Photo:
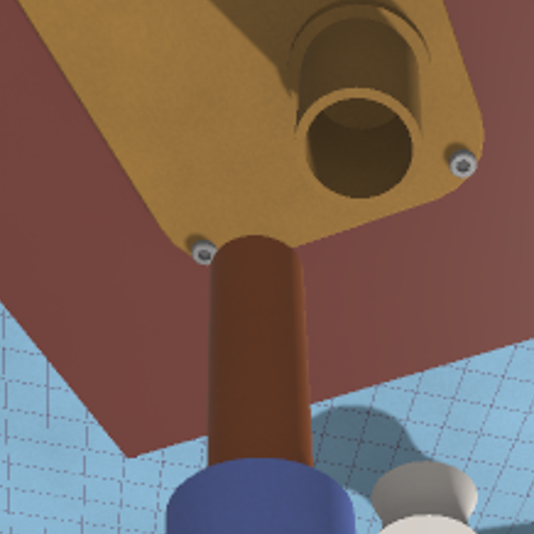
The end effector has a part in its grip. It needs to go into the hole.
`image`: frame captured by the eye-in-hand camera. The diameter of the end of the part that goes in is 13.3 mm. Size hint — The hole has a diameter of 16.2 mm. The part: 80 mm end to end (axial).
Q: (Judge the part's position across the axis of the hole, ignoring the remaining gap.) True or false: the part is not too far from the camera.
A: False

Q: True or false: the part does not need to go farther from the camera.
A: True

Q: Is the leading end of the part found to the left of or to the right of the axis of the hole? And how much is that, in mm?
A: 13.7 mm left

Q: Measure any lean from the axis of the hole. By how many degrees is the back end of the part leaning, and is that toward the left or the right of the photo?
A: 5°, toward the right.

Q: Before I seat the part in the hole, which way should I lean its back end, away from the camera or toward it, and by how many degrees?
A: Toward the camera, by 5 degrees.

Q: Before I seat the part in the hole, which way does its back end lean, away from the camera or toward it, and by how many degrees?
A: Away from the camera, by 5 degrees.

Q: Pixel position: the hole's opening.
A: (358, 150)

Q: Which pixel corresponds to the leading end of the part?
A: (256, 264)

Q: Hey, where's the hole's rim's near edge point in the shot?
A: (364, 98)

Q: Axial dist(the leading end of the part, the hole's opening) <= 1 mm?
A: no

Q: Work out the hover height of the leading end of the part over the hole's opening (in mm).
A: 18.4

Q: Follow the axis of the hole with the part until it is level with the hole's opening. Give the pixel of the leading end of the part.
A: (264, 192)

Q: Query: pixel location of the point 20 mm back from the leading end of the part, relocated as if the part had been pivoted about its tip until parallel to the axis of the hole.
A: (246, 355)
